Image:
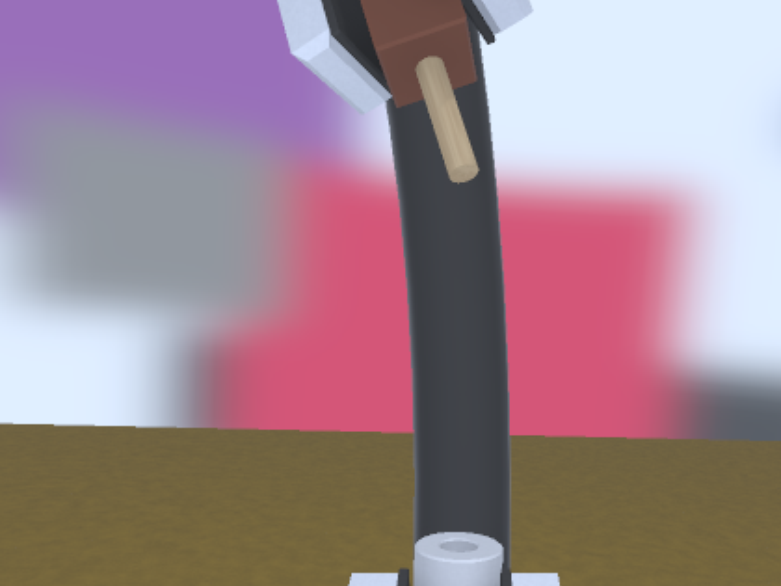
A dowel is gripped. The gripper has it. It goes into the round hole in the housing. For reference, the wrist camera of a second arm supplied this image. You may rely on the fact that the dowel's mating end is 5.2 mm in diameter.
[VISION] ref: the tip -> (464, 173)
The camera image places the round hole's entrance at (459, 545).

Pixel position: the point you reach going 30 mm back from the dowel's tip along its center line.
(418, 33)
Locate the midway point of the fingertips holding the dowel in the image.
(418, 39)
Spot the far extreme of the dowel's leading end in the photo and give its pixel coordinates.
(465, 181)
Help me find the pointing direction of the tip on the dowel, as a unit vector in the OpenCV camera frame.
[0.28, 0.93, -0.24]
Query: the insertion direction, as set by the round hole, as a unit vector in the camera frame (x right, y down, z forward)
[-0.04, 0.99, 0.11]
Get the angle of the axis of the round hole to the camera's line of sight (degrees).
71 degrees
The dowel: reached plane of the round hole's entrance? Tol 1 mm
no
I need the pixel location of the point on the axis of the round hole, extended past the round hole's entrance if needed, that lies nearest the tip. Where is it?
(472, 177)
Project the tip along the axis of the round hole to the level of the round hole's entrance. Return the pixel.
(450, 550)
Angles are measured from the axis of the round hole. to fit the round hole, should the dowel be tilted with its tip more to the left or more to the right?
left
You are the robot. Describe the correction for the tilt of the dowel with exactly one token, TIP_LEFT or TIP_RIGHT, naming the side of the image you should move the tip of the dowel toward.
TIP_LEFT
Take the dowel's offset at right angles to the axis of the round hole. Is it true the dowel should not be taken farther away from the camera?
No
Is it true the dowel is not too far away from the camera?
Yes
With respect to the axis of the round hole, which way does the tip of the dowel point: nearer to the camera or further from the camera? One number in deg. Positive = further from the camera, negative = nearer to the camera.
-21
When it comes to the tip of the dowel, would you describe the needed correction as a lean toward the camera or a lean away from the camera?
Away
